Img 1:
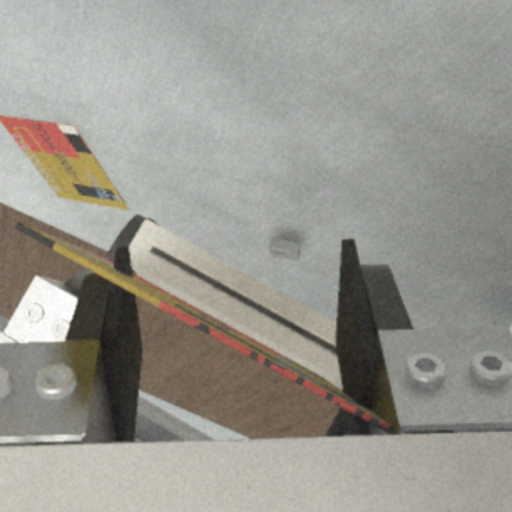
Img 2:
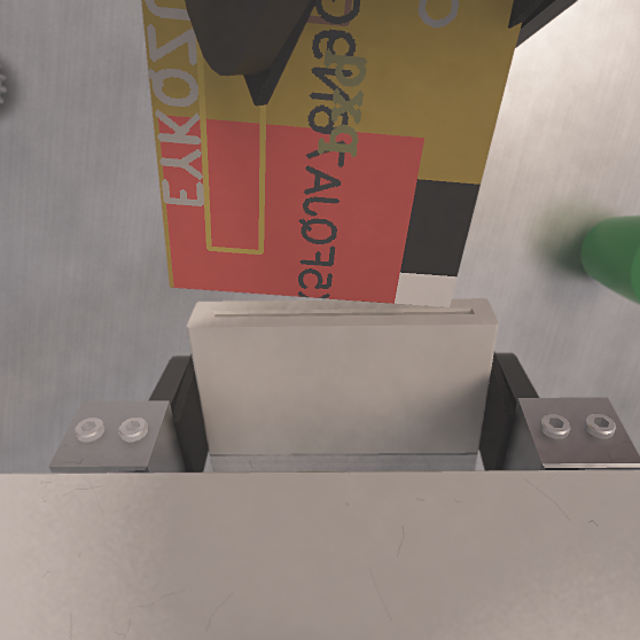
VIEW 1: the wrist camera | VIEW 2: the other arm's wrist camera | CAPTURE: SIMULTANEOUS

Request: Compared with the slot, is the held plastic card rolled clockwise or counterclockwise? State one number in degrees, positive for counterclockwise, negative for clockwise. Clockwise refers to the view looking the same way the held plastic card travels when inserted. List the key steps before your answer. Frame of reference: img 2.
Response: Across its tip, its midline runs from [177, 287] to [441, 306]
Matched to the slot, that would run from [177, 286] to [442, 307]
So it's rolled about 1° counterclockwise
Answer: 1

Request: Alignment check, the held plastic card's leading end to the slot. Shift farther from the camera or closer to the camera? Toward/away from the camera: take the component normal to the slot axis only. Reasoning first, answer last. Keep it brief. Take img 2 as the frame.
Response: Tip at [311, 297], slot at [341, 312]
Gap along the axis ≈ 8.2 mm
Pushed straight in, it lands at [312, 333]
Its miss has a component of 19.9 px closer to the camera
Scale that way ≈ 2.48 px/mm
Offset = 19.9 / 2.48 = 8.0 mm
Answer: farther

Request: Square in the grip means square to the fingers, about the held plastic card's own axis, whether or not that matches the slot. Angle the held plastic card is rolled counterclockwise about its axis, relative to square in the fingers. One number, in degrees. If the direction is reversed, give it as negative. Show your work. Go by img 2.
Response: Across its tip, its midline runs from [177, 287] to [441, 306]
Square in the fingers, that would run from [181, 329] to [416, 270]
So it's rolled about 31° clockwise
Answer: -31

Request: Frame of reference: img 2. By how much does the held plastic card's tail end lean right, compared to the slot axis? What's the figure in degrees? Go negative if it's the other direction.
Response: 6

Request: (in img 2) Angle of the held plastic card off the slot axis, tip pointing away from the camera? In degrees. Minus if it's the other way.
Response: 5
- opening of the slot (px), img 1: [251, 303]
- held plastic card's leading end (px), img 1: [211, 317]
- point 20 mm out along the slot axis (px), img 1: [251, 291]
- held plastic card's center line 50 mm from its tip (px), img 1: [210, 323]
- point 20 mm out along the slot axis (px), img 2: [340, 223]
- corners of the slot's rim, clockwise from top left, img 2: [218, 312], [466, 309], [467, 312], [216, 315]
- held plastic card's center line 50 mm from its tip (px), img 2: [334, 2]
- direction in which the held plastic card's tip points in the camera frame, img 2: [-0.09, 0.80, 0.60]
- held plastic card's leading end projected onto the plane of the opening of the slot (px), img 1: [212, 321]
